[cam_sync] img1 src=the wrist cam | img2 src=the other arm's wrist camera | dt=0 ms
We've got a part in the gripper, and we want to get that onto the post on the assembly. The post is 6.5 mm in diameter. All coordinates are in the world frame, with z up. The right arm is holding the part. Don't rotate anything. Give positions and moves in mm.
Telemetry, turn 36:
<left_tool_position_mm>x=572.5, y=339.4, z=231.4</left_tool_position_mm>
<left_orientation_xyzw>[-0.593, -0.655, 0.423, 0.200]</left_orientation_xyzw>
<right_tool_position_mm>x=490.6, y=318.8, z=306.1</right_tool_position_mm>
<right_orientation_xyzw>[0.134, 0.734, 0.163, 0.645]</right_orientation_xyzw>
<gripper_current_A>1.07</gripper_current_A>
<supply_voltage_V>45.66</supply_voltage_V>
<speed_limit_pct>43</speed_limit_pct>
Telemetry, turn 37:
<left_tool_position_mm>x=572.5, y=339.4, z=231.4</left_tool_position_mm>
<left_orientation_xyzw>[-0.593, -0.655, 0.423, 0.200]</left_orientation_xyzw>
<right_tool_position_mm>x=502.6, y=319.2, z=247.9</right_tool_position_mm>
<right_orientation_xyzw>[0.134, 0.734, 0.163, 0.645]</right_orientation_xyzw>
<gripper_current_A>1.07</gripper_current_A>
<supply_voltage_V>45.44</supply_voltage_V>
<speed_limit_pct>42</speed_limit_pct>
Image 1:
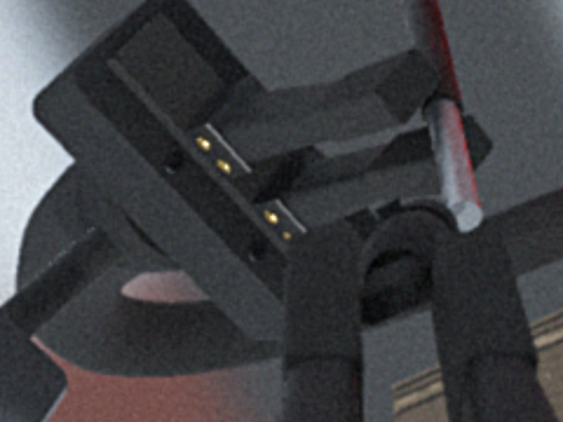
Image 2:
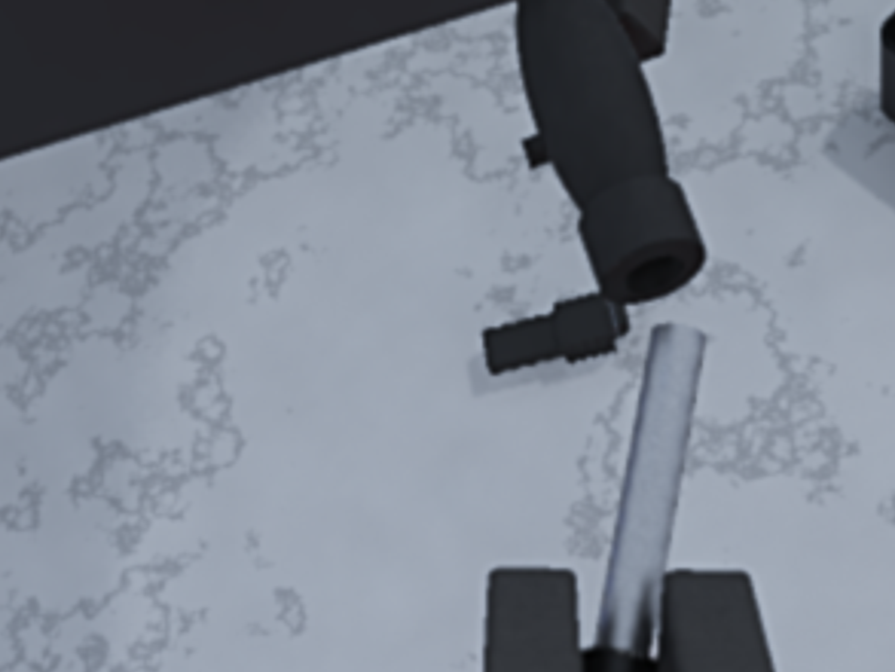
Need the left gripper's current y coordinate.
339.4

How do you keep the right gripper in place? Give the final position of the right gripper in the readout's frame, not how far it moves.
x=502.6, y=319.2, z=247.9
